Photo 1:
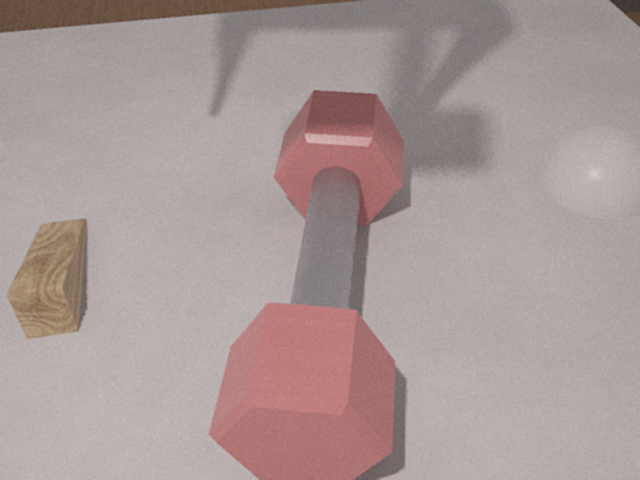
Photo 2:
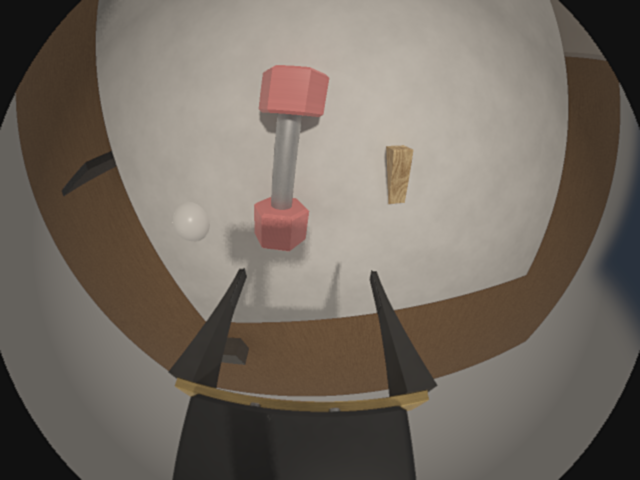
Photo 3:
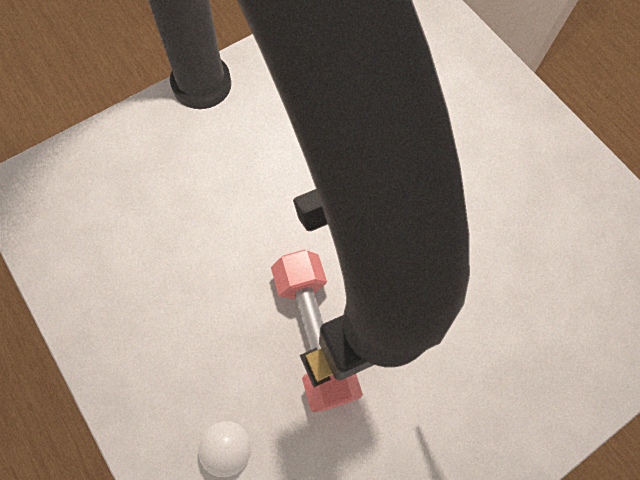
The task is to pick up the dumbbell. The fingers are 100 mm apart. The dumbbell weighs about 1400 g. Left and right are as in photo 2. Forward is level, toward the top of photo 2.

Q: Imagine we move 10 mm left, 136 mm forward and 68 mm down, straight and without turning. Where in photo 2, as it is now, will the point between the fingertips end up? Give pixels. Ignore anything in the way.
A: (296, 91)

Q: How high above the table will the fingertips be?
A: 53 mm

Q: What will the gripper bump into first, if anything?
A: Nothing
